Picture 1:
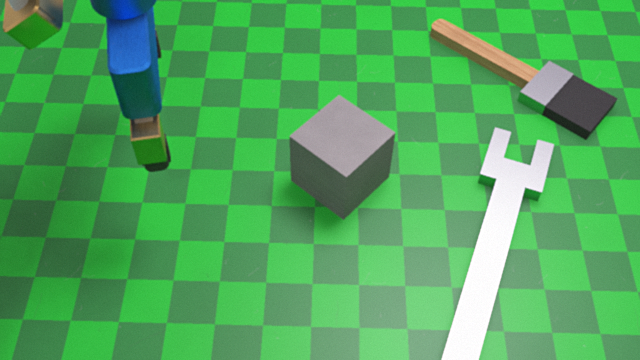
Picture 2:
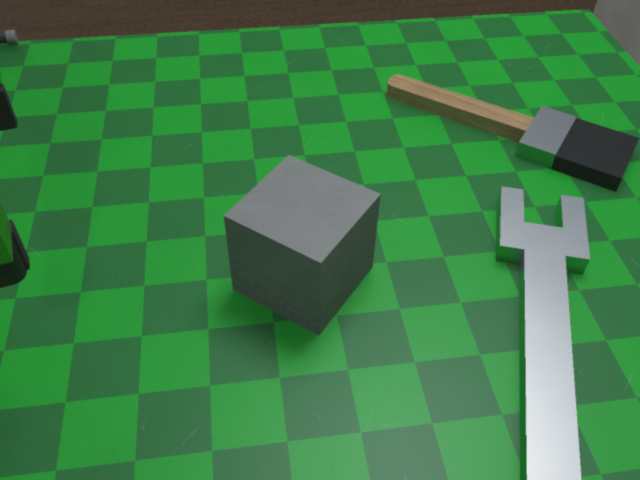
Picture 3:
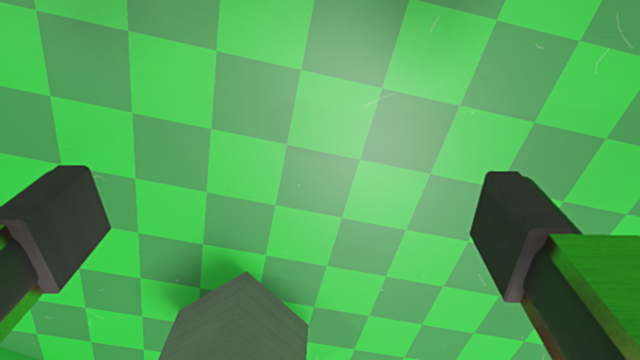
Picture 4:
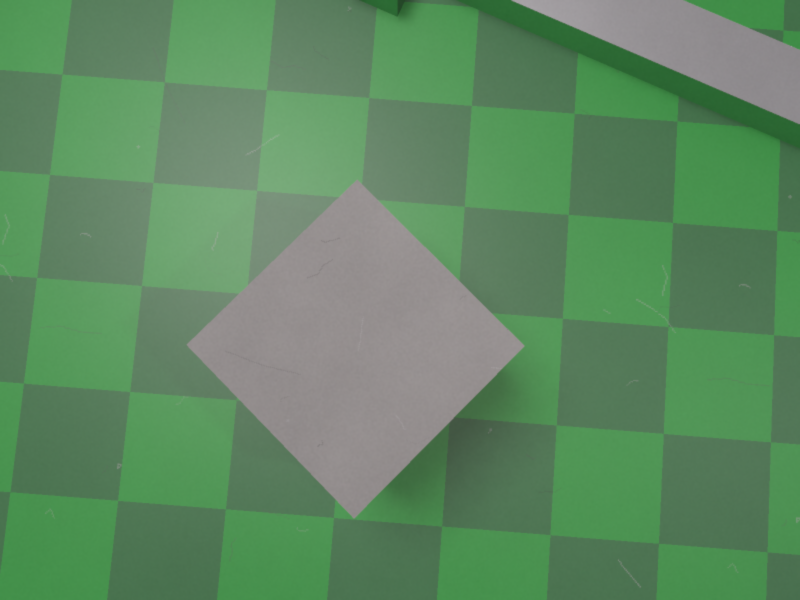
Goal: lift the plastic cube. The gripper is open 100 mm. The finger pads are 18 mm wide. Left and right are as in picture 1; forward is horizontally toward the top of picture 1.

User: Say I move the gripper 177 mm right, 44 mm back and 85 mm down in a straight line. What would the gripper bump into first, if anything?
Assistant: The plastic cube
